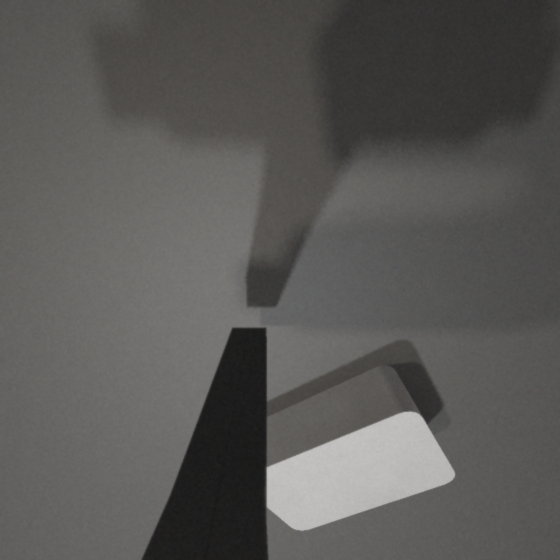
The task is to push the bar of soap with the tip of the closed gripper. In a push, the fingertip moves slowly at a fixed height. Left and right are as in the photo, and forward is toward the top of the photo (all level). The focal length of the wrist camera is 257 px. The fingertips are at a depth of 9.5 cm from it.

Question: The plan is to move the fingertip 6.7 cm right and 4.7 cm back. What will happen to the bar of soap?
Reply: It slides, and turns clockwise by about 30° (seen from above).
